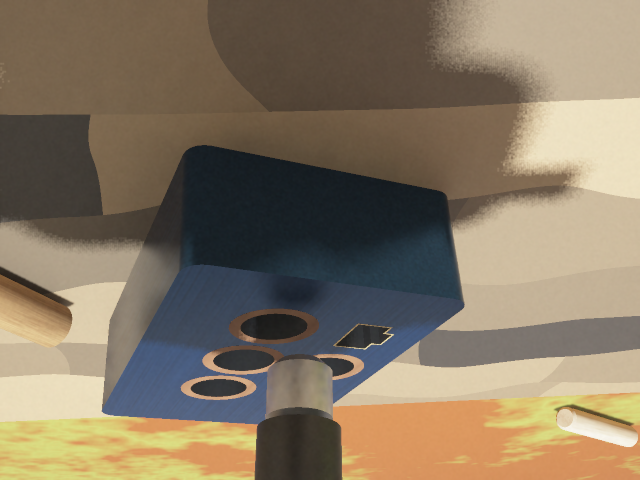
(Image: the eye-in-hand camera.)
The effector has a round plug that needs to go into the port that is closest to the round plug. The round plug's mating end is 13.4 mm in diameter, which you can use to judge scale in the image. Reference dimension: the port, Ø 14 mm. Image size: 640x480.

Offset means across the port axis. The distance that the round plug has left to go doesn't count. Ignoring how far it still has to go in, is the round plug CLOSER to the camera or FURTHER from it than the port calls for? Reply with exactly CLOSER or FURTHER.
FURTHER
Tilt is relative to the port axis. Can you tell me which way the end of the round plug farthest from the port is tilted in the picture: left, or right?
Left
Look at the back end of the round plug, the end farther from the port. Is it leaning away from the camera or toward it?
Toward it
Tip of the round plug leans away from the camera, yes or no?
Yes
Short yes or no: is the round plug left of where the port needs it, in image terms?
No
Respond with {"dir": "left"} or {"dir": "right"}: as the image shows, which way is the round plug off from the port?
{"dir": "right"}
